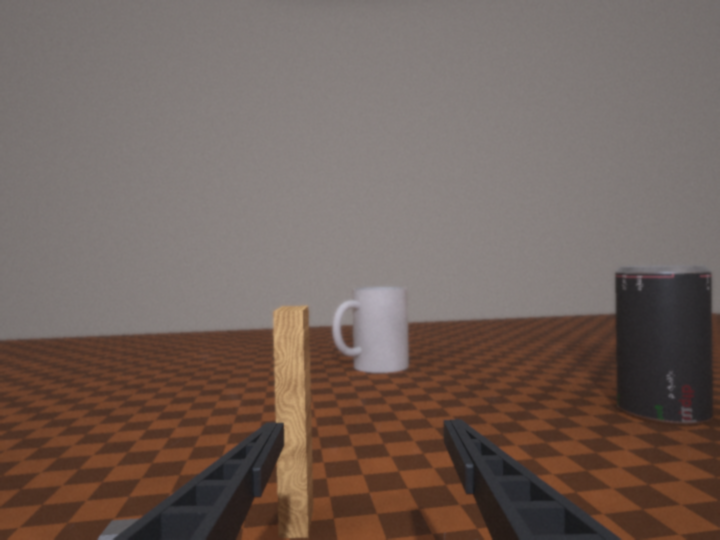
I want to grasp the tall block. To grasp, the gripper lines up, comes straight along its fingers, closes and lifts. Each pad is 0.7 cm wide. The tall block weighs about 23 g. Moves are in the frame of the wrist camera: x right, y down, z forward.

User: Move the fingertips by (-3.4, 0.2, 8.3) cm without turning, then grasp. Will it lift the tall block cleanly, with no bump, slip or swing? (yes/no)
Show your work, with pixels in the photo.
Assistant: Open fingertips: (243, 378) and (344, 376)
Their height above the table: 7.4 cm
Way in: clear.
The fingers overlap it by 1.0 cm from their tips.
Width at the pads: 1.3 cm
Once gripped, the pads press on it head-on.
Weight: about 23 g
Center of mass: (294, 415)
The pads can hold that.
Answer: yes

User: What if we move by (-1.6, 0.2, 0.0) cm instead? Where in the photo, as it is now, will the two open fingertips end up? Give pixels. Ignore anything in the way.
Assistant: (232, 440) and (391, 437)

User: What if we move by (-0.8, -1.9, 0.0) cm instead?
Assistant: (259, 374) and (417, 371)
